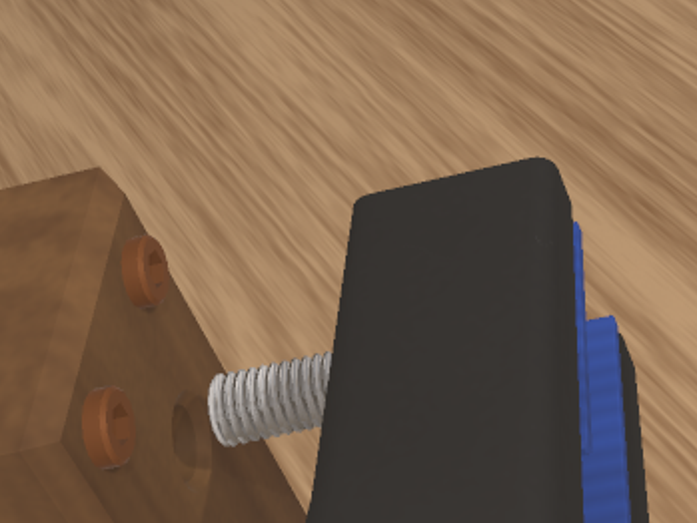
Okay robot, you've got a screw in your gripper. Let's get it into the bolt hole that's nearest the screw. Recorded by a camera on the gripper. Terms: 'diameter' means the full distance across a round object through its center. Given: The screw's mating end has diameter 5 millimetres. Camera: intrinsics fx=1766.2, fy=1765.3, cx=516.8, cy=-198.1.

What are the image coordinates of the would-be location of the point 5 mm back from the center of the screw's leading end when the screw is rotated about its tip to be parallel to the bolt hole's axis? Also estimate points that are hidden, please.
(288, 396)
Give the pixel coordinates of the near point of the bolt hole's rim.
(177, 444)
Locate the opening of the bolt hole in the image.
(192, 440)
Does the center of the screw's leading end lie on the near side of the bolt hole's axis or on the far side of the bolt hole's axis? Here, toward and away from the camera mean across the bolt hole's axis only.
near side
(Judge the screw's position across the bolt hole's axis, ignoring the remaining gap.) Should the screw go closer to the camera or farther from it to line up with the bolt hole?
Farther
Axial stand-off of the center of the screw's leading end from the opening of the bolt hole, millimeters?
3.3 mm
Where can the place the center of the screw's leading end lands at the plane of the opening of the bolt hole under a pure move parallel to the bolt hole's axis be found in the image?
(176, 420)
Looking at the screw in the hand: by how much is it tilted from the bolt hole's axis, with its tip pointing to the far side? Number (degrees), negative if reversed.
0
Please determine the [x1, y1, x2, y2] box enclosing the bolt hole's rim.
[176, 401, 207, 480]
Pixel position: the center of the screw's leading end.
(221, 410)
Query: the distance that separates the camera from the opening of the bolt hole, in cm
13.5 cm
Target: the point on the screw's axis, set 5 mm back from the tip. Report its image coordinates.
(288, 396)
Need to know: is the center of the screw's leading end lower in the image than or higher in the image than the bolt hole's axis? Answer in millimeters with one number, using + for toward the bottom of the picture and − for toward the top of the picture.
-1.6
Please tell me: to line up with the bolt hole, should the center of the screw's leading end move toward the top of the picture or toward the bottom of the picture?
down
